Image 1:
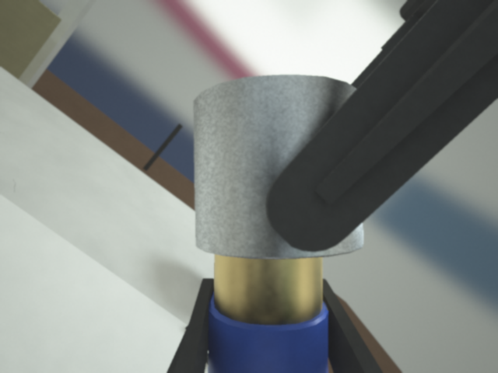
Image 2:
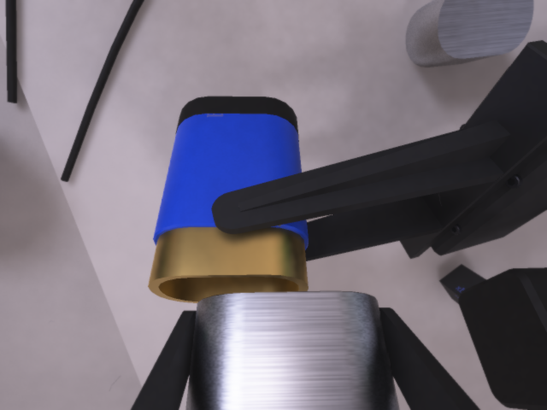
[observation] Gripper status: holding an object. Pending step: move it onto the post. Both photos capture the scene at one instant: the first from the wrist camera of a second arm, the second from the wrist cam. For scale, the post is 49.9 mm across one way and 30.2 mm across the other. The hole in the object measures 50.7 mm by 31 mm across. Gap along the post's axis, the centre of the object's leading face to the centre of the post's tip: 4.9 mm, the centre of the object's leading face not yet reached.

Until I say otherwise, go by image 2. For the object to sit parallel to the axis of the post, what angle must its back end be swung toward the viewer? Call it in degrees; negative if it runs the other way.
2
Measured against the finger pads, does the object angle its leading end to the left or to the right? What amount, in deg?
0°
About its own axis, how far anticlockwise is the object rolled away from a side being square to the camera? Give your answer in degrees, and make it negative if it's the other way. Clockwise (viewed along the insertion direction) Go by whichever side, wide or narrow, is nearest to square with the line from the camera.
-5
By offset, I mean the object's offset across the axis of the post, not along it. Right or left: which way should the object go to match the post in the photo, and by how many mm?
Left, 17.8 mm
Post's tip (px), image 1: [264, 241]
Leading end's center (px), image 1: [270, 233]
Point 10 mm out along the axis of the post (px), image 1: [264, 210]
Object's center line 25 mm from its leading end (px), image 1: [268, 138]
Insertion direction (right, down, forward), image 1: [-0.01, 1.00, -0.02]
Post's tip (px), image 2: [230, 290]
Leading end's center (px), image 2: [286, 305]
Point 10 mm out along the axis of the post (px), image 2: [228, 323]
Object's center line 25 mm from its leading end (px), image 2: [290, 401]
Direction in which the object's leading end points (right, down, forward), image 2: [-0.02, -0.86, 0.51]
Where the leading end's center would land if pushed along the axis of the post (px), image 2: [285, 289]
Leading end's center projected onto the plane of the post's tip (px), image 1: [270, 252]
